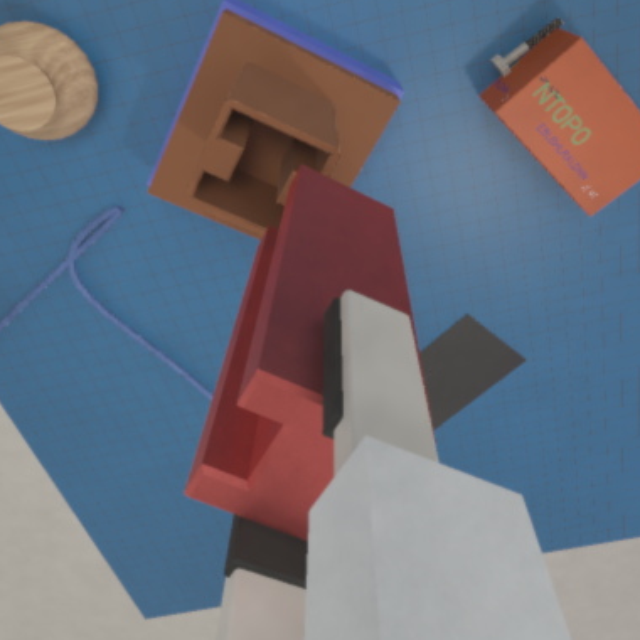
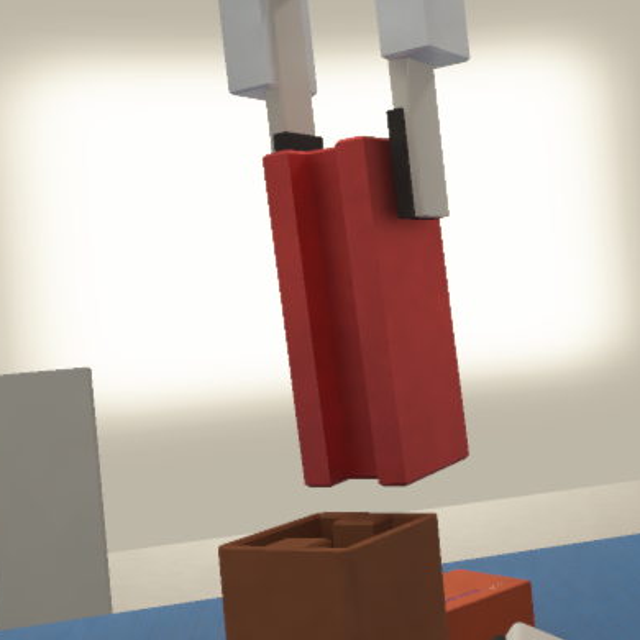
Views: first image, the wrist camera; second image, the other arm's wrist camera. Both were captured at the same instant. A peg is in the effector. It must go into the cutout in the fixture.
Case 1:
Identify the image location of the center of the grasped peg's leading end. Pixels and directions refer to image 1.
(324,225)
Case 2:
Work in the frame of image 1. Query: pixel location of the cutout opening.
(260,177)
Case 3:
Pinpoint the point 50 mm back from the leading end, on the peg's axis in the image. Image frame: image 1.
(318,303)
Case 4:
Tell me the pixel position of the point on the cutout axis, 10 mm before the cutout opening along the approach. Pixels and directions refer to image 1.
(257,188)
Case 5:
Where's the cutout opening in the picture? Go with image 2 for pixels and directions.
(331,529)
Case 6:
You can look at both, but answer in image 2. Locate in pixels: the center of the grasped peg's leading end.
(389,472)
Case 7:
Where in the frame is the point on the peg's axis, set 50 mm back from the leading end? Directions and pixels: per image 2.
(370,324)
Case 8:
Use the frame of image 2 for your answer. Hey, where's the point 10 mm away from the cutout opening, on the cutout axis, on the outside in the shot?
(328,496)
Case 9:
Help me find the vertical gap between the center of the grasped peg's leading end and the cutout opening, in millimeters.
12 mm
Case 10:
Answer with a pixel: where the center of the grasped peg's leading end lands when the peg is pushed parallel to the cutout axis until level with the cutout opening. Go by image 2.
(393,508)
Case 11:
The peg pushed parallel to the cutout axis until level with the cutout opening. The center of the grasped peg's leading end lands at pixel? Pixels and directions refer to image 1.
(324,211)
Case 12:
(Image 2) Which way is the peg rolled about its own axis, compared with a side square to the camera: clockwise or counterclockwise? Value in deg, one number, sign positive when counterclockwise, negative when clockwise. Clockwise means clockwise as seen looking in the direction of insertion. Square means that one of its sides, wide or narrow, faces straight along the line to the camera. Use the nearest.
-35
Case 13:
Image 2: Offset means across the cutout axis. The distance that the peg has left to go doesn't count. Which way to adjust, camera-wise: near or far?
Near.
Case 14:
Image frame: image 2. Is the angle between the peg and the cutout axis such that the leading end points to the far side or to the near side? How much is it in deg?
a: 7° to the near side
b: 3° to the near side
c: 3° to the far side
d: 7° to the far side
c
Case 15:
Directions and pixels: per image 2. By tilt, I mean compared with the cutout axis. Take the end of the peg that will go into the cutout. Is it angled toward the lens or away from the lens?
Away from the lens
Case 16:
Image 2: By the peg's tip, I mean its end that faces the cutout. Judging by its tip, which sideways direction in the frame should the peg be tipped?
Left
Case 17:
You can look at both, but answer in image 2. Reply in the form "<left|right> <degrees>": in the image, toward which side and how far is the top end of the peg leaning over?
left 2
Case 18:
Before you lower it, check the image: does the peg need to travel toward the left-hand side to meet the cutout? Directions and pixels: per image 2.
Yes
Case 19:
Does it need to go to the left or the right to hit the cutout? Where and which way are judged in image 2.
left
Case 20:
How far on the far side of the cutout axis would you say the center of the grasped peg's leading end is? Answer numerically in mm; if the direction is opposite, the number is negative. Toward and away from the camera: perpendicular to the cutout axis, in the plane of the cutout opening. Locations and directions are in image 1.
13
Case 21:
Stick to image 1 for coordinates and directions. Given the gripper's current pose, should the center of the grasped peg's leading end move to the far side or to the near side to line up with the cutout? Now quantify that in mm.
Near side, 13 mm
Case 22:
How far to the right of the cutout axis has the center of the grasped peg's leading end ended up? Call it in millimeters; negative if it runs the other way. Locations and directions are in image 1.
27
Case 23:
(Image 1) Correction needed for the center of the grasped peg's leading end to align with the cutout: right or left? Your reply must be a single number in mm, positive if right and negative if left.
-27
